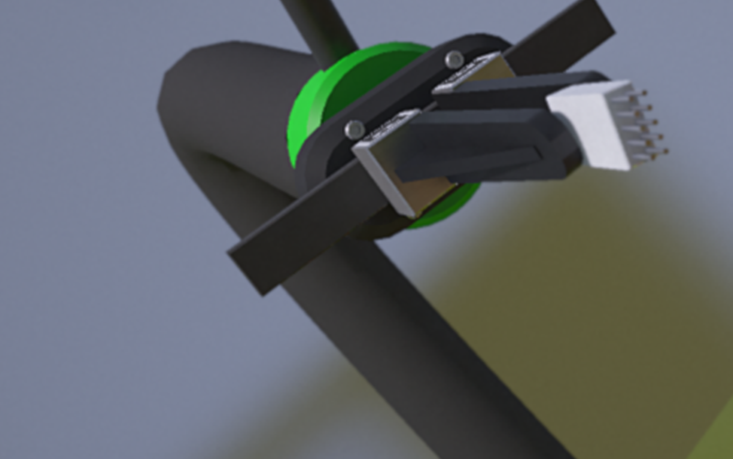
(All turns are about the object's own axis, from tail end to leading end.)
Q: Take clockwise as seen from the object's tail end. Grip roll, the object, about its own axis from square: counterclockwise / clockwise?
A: Counterclockwise

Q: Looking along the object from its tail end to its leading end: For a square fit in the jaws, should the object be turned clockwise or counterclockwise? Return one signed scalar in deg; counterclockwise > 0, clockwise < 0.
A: -13

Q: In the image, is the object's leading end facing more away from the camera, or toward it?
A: Toward

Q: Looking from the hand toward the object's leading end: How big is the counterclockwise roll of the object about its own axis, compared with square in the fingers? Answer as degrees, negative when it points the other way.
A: 13
